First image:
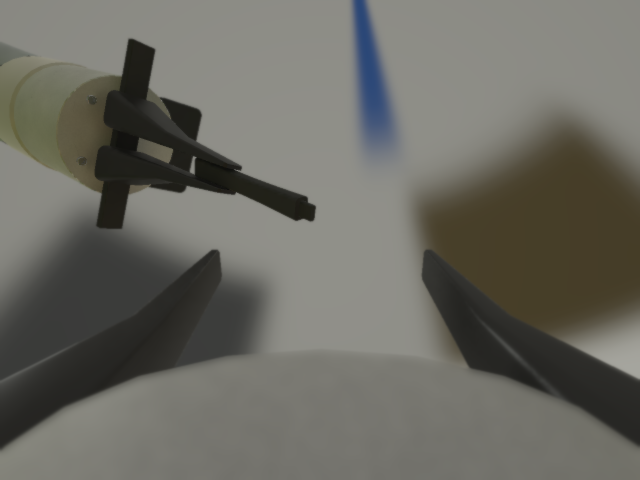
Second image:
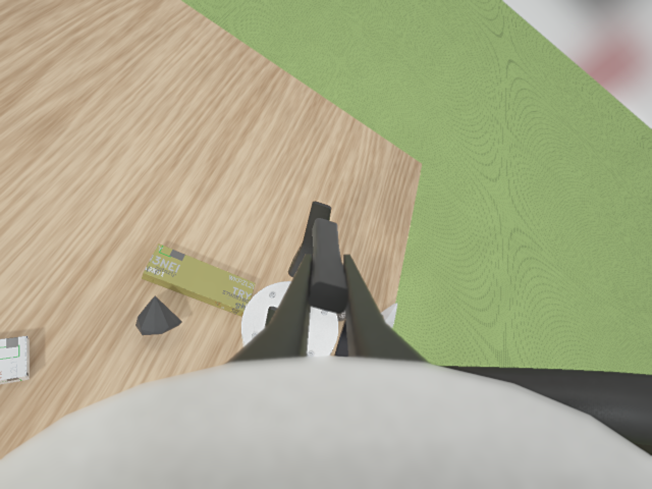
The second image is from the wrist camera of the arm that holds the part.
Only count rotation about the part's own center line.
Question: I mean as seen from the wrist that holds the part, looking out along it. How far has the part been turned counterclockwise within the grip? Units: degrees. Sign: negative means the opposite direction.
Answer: -17
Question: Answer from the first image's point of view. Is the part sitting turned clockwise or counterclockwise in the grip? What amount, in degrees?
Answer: 17° counterclockwise
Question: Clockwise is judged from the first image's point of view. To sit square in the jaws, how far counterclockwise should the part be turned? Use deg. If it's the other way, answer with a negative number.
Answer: -17
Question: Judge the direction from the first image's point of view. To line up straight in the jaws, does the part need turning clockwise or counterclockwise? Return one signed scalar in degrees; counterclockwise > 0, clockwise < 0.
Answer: -17
